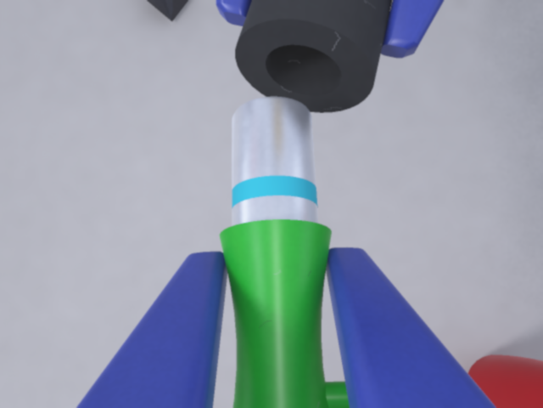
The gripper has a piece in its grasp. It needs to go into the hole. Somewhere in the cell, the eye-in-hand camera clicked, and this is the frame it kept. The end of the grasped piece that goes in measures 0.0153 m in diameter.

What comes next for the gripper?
Tilt the piece's back end 16 degrees to the left, pivoting on its tip. Move the piece 0.3 cm to the right and 0.1 cm nearer to the camera. Then slide it straight in.
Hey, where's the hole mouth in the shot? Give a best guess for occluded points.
x=303, y=72
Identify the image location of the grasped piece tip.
x=271, y=116
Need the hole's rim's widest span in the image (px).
78 px
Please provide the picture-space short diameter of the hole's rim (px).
48 px
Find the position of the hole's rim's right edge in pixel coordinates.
x=340, y=83
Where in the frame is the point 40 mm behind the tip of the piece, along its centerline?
x=278, y=333
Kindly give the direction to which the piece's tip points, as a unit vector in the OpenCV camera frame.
[-0.03, -0.94, 0.34]
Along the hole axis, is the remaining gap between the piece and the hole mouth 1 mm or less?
no
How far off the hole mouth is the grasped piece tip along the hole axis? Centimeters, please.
1.2 cm
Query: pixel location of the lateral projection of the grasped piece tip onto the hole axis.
x=289, y=120
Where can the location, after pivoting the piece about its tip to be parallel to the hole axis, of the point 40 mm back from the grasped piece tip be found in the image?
x=208, y=324
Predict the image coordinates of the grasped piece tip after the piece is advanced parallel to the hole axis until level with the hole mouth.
x=286, y=68
